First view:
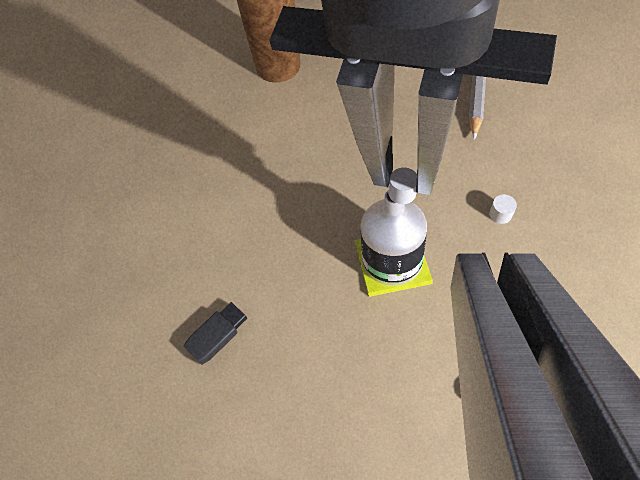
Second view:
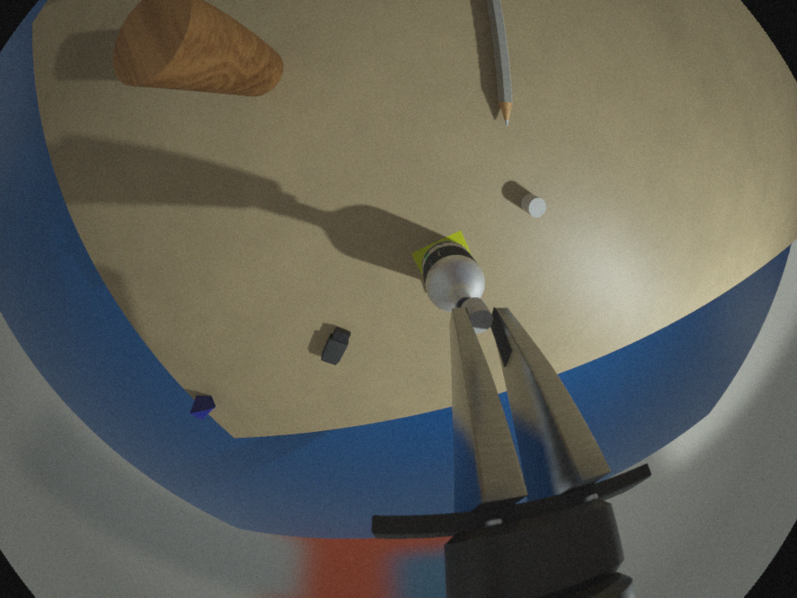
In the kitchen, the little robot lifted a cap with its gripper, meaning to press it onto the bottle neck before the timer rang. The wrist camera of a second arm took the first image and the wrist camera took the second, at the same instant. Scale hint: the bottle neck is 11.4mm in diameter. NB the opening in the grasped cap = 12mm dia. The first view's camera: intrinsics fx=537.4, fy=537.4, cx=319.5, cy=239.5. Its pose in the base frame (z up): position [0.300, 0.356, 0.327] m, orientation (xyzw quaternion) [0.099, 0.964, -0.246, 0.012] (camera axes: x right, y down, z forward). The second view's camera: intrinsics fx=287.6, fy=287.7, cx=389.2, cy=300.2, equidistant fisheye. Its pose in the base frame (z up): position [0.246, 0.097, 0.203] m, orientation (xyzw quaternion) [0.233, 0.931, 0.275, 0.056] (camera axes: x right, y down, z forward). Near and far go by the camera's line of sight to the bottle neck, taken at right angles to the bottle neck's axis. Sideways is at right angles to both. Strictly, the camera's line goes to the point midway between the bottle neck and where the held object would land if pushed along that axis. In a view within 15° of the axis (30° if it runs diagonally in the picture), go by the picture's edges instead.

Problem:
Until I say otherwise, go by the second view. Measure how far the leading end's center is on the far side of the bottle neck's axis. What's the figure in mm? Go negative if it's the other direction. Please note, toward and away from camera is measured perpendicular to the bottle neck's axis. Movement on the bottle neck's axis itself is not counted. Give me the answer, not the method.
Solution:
2.1
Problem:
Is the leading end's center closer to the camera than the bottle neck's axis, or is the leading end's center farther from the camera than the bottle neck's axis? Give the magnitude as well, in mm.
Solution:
2.1 mm farther
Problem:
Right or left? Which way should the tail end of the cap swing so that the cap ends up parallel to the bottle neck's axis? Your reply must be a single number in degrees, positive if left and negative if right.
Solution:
1
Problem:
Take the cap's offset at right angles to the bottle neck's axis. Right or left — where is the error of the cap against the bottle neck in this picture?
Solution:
Right
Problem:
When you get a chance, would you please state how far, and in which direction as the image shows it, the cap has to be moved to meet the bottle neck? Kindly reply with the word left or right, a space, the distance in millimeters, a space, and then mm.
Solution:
left 3.6 mm
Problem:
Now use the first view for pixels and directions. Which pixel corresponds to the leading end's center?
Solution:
(402, 193)
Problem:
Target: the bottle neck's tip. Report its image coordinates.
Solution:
(394, 195)
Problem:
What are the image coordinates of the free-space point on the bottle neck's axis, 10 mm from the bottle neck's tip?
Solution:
(395, 184)
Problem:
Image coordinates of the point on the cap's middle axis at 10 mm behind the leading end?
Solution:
(403, 182)
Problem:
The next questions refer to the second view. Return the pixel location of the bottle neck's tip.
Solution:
(464, 305)
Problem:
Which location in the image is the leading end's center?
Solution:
(472, 308)
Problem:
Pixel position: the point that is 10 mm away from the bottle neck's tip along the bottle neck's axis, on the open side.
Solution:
(468, 314)
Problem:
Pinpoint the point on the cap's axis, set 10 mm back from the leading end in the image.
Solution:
(477, 318)
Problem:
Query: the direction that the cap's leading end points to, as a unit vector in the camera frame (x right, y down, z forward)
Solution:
[-0.03, -0.51, 0.86]
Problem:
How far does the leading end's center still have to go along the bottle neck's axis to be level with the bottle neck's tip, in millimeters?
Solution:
3.5 mm
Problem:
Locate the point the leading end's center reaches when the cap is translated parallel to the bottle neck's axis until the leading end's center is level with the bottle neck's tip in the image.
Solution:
(471, 305)
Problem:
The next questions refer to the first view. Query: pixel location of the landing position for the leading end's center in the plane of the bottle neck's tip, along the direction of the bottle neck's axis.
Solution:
(402, 197)
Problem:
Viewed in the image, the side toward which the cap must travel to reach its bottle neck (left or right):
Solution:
Left
